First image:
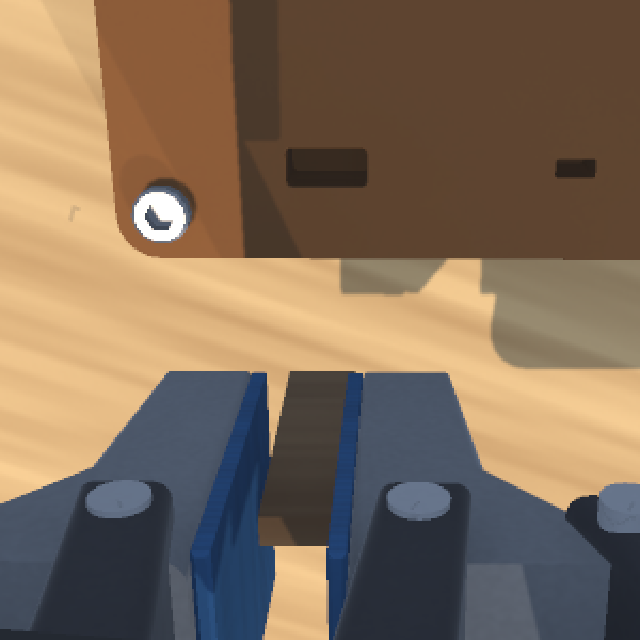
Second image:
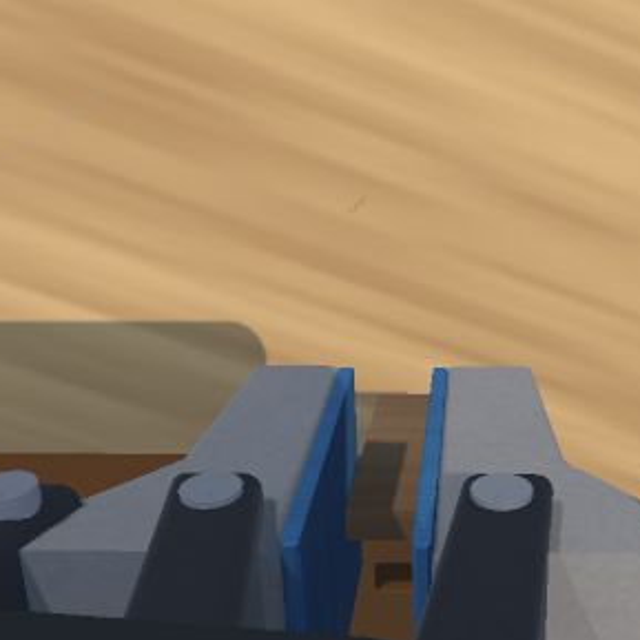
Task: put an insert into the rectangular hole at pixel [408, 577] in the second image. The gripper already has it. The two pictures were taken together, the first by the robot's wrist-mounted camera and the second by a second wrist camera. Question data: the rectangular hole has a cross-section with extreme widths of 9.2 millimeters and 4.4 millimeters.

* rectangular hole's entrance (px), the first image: [326, 167]
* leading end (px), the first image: [323, 383]
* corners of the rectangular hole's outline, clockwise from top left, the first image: [284, 148], [366, 148], [367, 186], [286, 186]
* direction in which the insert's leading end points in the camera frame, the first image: [0.00, -0.41, 0.91]
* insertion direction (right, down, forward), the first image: [0.00, -0.38, 0.93]
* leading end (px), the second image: [410, 406]
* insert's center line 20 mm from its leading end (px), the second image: [397, 475]
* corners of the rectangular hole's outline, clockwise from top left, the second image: [374, 563], [442, 563], [442, 591], [375, 590]
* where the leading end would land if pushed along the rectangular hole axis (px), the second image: [411, 401]
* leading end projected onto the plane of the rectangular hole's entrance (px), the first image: [323, 378]
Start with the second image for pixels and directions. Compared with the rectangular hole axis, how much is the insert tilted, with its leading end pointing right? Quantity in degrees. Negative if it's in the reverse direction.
0
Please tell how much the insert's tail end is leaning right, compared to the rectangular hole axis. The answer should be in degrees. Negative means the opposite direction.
0
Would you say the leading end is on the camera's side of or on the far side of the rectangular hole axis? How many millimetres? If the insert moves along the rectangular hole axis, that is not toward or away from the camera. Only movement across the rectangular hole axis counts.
26.2 mm to the camera's side
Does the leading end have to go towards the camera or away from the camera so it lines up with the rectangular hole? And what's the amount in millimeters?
26.2 mm away
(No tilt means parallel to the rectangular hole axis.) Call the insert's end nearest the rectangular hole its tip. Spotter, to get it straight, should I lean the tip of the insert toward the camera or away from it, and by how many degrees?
Toward the camera, 2°
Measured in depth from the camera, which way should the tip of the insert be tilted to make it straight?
Toward the camera
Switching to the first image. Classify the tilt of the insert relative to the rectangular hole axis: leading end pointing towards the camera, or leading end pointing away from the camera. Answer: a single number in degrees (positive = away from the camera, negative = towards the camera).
-2
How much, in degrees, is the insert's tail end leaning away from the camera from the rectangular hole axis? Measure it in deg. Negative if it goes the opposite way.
2
